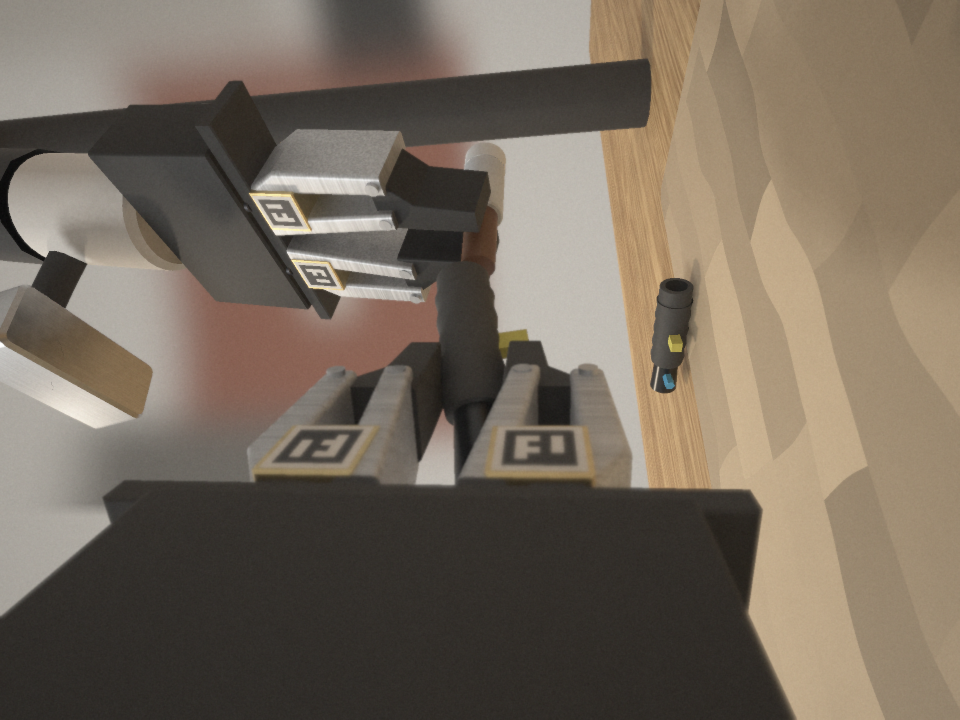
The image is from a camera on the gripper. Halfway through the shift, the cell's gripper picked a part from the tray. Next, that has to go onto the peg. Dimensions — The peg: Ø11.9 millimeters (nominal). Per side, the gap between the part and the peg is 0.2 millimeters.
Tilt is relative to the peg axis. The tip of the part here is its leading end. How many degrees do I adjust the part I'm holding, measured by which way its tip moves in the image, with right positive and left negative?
8°
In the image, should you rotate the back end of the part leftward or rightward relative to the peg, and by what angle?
Leftward, 8°
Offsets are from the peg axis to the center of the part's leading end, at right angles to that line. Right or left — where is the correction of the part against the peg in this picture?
Right
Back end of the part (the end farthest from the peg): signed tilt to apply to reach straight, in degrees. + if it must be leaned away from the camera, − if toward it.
4°
